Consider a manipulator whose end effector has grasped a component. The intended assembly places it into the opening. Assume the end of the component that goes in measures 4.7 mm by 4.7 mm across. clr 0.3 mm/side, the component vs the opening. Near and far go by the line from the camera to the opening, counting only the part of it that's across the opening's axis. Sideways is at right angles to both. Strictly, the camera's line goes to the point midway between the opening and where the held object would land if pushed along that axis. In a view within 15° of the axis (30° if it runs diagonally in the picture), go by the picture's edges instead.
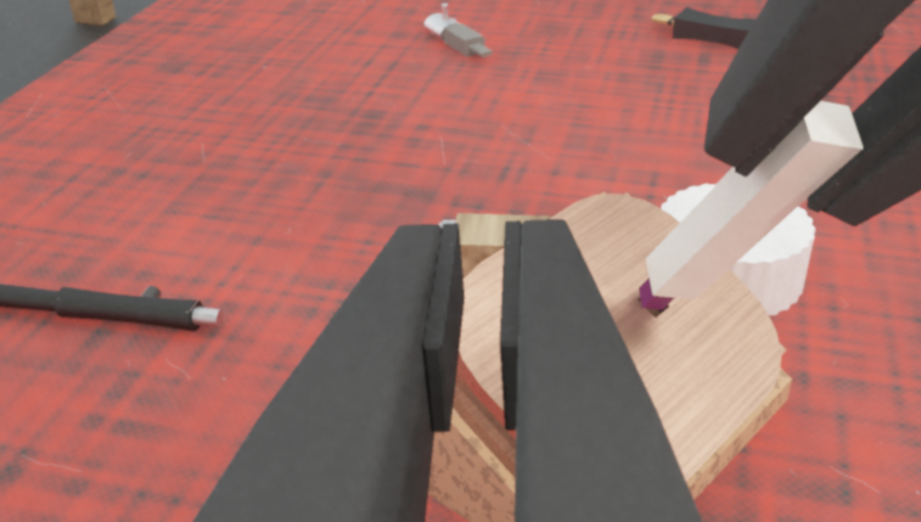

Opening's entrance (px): [653, 303]
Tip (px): [650, 299]
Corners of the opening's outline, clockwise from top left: [637, 299], [652, 288], [670, 306], [655, 318]
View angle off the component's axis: 42°
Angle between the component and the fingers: 3°
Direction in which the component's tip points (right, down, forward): [-0.35, 0.48, 0.80]
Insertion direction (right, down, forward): [-0.34, 0.56, 0.76]
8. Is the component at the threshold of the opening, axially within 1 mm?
Yes
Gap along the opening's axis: 1 mm
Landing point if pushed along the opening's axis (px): [648, 300]
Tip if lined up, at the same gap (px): [655, 301]
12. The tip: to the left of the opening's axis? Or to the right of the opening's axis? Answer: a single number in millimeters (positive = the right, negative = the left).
-1
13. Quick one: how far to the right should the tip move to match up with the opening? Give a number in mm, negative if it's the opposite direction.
1
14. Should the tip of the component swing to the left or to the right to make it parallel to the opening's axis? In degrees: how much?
Right, 3°
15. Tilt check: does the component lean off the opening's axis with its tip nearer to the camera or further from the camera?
Further
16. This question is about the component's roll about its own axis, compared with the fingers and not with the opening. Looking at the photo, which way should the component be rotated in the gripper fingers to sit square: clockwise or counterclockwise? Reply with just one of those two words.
clockwise
